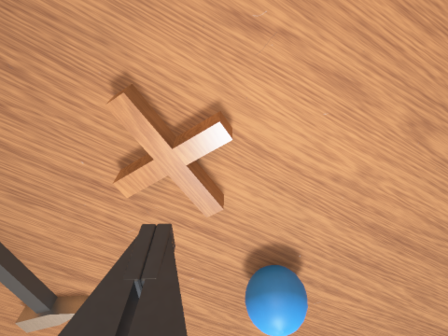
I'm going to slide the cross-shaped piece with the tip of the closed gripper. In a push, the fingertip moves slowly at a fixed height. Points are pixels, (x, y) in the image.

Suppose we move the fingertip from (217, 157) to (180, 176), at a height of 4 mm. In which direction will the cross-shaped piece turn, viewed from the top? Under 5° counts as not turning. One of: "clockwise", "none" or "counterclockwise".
clockwise

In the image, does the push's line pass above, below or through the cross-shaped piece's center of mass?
Below it

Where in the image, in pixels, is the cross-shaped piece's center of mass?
(172, 155)

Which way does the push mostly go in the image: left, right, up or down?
left
